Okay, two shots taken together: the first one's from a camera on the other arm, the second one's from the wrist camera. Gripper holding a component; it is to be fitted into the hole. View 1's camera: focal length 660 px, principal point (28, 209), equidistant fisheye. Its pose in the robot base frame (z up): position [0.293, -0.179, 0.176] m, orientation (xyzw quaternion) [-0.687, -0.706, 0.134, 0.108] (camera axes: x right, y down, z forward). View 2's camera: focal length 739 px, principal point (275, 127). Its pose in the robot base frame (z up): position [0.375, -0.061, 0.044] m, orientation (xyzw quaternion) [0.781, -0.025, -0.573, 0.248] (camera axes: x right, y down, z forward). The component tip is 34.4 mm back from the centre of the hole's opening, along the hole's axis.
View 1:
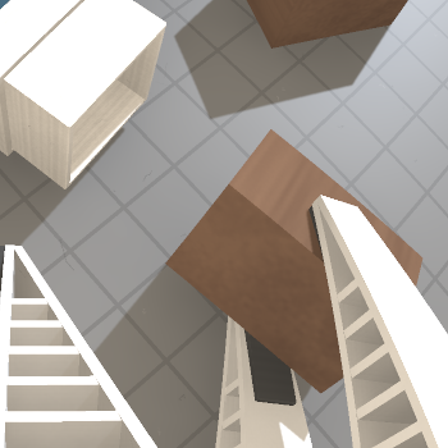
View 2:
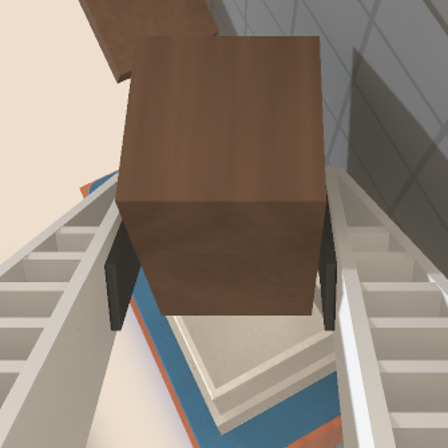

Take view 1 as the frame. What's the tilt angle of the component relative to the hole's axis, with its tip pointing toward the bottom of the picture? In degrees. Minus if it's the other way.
-1

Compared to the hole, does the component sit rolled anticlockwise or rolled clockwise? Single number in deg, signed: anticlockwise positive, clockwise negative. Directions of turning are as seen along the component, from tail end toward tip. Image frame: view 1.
-28

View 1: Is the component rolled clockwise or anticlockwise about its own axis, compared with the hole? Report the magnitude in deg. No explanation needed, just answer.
28° clockwise

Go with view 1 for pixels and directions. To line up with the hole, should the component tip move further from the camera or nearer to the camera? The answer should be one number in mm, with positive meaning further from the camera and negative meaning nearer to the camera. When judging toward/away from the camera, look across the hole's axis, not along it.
0.5
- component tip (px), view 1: (219, 195)
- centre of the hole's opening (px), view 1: (114, 110)
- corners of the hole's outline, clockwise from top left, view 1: (162, 31), (145, 99), (69, 183), (74, 125)
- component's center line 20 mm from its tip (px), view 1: (281, 246)
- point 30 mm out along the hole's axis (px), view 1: (208, 181)
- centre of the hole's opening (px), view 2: (247, 294)
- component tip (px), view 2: (238, 245)
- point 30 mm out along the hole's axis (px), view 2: (237, 249)
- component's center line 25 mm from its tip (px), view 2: (232, 192)
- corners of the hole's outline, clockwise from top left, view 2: (159, 269), (274, 211), (339, 321), (215, 389)
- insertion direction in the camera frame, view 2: [0.04, 0.53, 0.85]
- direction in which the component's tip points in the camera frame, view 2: [0.00, 0.54, 0.84]
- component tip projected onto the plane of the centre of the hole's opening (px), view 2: (249, 298)
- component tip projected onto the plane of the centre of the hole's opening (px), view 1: (111, 114)

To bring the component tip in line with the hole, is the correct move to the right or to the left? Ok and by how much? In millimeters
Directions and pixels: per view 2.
0.3 mm left
